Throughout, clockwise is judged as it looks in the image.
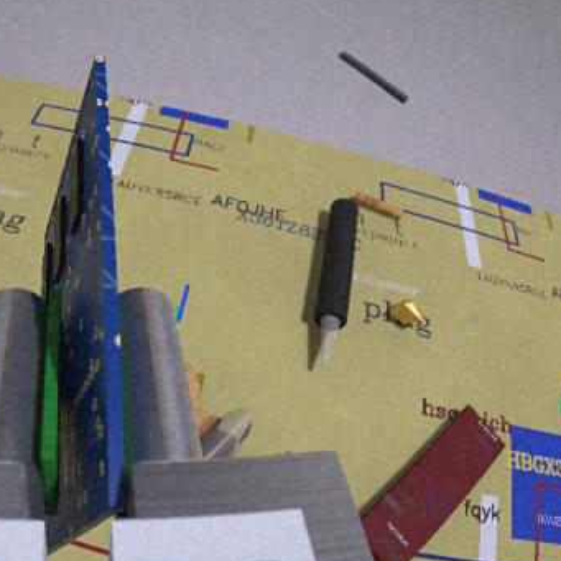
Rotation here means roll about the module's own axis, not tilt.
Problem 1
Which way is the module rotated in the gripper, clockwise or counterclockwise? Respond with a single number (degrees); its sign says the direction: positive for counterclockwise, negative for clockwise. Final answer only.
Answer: -12
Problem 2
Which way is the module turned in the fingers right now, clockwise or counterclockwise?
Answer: Clockwise
